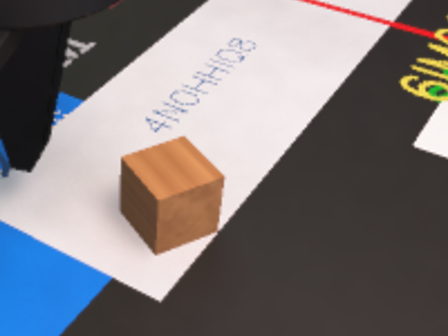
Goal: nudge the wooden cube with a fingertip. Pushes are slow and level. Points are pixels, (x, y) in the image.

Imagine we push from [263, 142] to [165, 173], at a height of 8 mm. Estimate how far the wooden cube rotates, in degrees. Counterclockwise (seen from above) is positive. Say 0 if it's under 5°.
43

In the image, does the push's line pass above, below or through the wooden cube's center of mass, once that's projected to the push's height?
Above it

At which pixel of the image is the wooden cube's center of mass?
[169, 194]

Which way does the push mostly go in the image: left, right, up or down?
left
